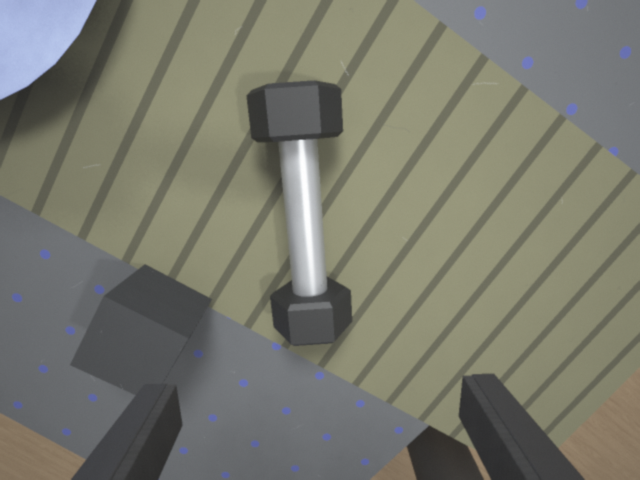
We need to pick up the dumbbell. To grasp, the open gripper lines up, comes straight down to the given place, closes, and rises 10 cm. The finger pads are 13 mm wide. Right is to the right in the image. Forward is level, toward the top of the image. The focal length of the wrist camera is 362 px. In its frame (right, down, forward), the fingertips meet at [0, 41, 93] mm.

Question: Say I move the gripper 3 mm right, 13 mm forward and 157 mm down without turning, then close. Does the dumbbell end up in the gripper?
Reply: Yes.

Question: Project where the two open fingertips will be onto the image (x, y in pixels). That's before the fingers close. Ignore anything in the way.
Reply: [266, 218] and [374, 215]

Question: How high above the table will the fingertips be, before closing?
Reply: 22 mm
